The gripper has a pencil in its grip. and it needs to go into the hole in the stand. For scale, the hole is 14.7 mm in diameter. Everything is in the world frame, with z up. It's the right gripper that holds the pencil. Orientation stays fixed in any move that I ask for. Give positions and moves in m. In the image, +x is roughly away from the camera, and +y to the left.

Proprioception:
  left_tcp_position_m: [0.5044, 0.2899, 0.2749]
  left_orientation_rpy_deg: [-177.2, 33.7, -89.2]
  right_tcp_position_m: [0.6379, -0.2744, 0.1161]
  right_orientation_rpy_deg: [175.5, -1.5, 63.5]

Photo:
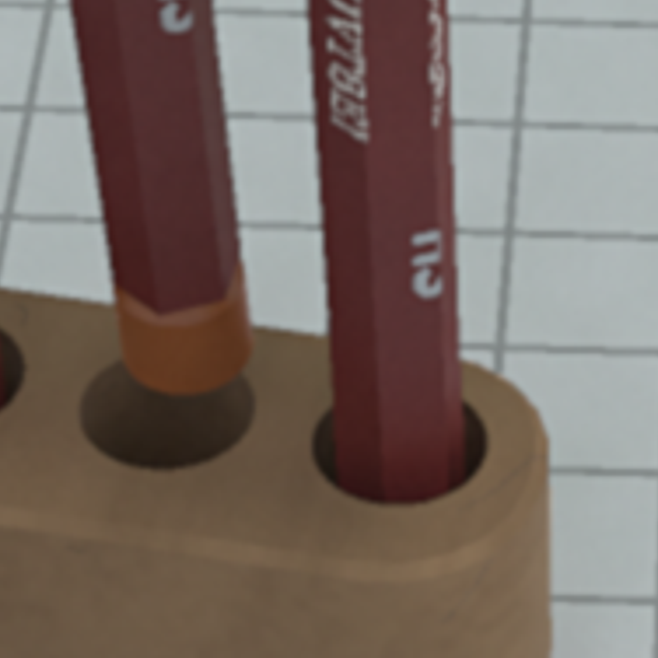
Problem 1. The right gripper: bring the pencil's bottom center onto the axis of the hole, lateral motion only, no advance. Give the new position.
[0.6342, -0.2726, 0.1161]
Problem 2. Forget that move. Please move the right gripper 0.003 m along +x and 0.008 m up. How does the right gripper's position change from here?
[0.0030, 0.0000, 0.0080]
